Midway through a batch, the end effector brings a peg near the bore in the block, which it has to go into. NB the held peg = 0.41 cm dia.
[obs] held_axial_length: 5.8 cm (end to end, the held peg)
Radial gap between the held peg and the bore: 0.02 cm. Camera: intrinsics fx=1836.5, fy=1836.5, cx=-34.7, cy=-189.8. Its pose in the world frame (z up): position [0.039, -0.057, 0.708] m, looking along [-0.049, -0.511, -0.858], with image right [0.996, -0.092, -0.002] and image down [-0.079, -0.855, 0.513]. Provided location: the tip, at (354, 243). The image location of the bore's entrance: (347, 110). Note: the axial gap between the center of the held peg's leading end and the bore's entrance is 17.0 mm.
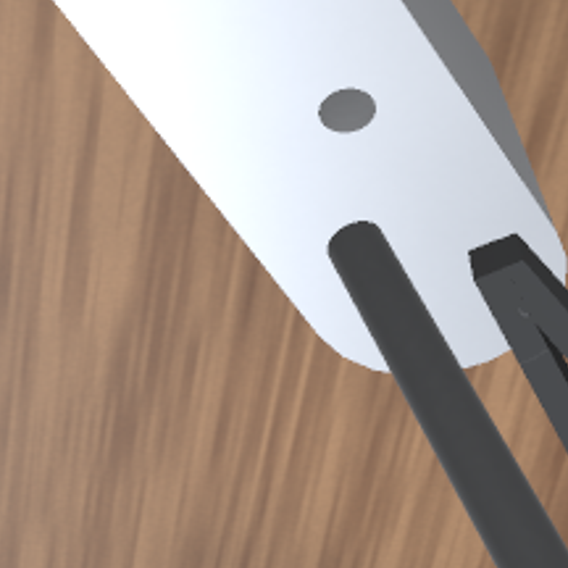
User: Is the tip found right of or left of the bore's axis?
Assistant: left
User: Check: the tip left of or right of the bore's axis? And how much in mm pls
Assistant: 2 mm left
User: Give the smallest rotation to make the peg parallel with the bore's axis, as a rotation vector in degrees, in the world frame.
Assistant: [-1, -12, 0]
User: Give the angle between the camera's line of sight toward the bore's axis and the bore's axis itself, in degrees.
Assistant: 41
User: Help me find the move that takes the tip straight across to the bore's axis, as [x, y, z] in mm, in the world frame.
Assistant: [2.5, -2.7, 0.0]
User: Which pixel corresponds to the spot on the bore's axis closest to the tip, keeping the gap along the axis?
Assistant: (390, 269)
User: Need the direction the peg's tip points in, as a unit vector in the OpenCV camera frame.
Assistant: [-0.21, -0.49, 0.84]
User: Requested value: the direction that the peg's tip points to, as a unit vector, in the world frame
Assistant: [-0.21, 0.01, -0.98]
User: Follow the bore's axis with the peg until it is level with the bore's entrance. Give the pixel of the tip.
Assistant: (315, 86)
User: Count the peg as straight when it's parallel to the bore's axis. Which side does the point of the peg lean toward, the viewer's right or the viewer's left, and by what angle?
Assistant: The viewer's left, 12°
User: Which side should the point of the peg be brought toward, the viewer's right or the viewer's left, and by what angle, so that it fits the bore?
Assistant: The viewer's right, 12°
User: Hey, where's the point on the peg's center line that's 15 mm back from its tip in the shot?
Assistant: (448, 409)
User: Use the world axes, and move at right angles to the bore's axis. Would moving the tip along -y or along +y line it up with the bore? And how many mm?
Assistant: 3 mm -y
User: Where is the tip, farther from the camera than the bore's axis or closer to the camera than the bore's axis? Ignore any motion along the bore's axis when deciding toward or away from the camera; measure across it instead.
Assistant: closer
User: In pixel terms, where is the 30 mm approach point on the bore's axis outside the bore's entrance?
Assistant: (430, 417)
